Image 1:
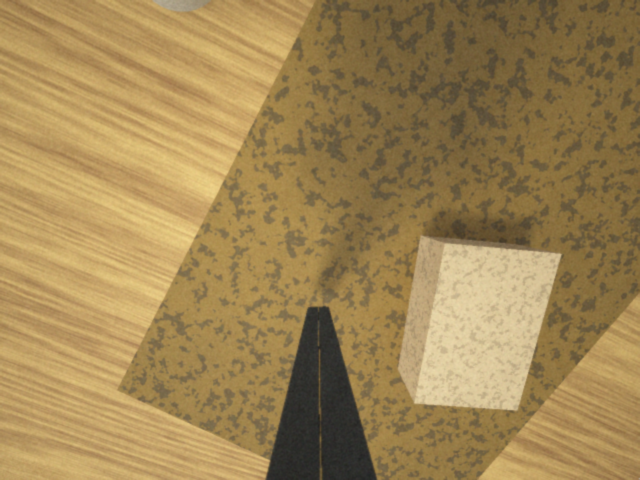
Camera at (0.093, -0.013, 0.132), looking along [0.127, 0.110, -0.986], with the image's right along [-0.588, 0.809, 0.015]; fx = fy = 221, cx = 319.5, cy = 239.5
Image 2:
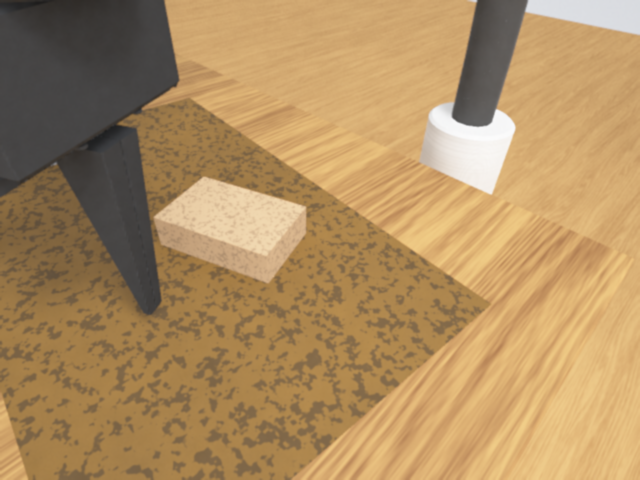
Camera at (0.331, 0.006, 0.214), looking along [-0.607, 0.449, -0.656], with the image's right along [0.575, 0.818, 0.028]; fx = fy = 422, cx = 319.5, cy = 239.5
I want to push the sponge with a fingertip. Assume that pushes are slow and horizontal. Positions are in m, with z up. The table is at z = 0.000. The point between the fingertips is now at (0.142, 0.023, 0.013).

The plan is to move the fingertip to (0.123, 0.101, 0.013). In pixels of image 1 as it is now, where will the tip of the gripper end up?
(440, 355)

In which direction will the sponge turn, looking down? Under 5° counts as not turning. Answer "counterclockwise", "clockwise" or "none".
counterclockwise

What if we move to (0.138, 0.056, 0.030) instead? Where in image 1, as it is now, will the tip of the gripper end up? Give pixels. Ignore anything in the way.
(375, 354)

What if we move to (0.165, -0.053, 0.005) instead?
(189, 262)
